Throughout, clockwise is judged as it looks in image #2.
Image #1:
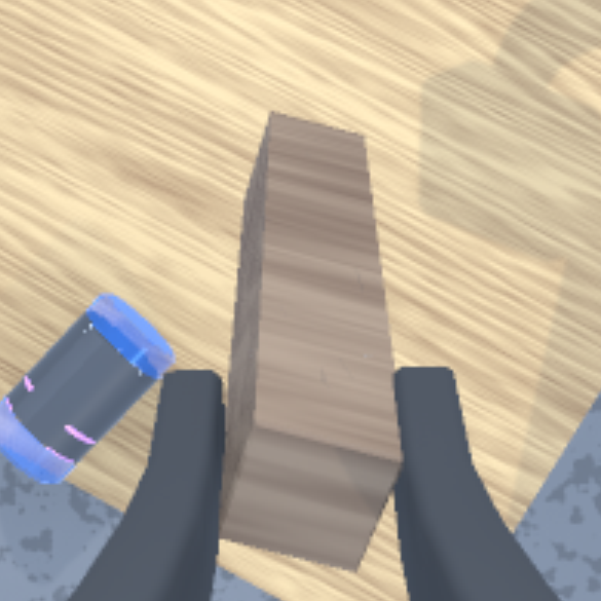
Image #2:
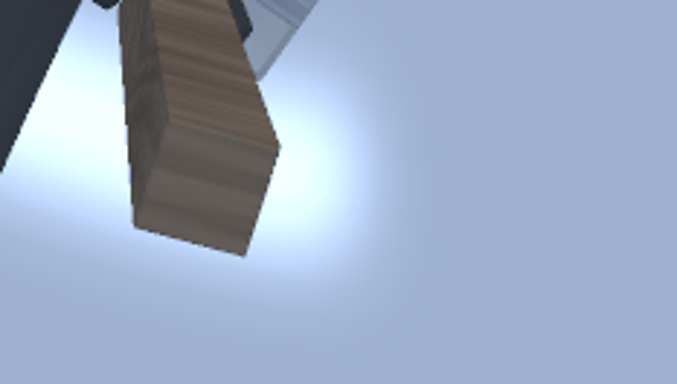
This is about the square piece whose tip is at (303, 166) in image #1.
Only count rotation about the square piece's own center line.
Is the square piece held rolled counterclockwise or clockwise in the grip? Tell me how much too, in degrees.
counterclockwise, 17.7°
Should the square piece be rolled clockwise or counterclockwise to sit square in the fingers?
clockwise
